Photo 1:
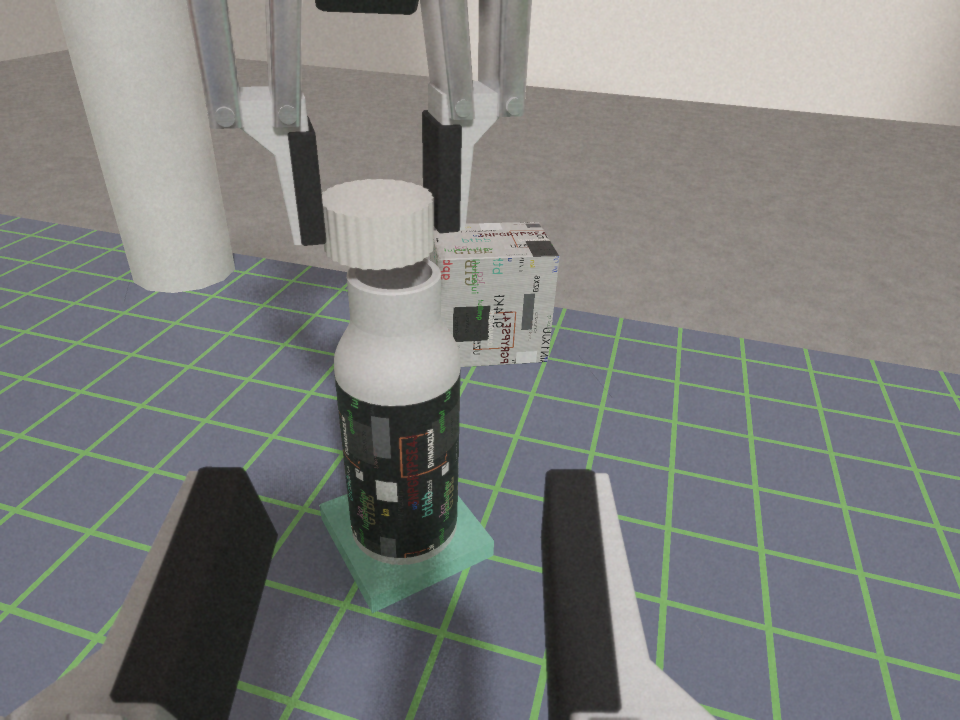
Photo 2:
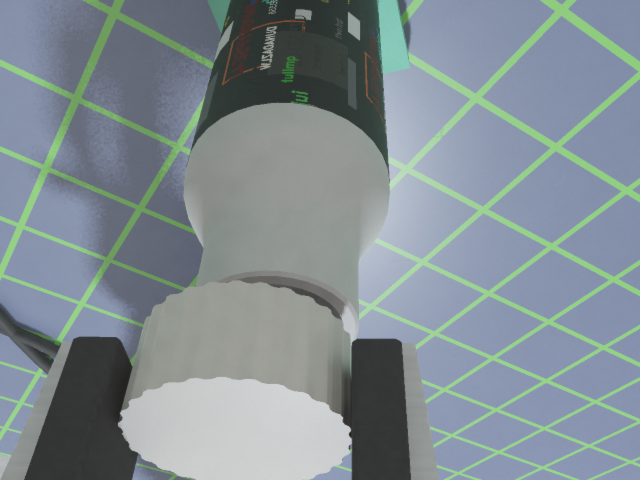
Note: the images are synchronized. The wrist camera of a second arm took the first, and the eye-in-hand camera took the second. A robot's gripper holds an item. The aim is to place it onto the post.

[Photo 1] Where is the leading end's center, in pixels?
(379, 246)
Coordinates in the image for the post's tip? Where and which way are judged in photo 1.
(394, 271)
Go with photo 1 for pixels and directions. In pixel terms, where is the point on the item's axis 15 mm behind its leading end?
(376, 199)
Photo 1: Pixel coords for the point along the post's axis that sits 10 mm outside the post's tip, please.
(392, 241)
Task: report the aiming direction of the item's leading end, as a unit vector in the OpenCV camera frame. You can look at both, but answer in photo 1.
[-0.03, 0.83, 0.55]
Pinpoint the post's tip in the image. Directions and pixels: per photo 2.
(274, 327)
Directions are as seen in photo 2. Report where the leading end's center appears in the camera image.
(248, 347)
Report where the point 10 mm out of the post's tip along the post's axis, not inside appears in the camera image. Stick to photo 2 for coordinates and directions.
(269, 378)
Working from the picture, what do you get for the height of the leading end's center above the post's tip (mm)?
7 mm
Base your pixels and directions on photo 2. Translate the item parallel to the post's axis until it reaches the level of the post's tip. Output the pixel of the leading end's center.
(252, 312)
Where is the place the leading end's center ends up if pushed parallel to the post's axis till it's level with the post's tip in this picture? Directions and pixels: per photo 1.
(380, 266)
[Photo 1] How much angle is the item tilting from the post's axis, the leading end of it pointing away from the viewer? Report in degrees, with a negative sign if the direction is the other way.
0.0
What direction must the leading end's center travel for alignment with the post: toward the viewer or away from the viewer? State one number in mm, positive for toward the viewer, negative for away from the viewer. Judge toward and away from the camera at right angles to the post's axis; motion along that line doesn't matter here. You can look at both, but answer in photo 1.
4
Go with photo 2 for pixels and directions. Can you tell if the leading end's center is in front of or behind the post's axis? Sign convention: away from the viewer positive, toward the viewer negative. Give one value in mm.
-4
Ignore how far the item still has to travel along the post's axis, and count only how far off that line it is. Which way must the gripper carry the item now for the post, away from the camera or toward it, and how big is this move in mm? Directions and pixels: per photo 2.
Away from the camera, 4 mm.
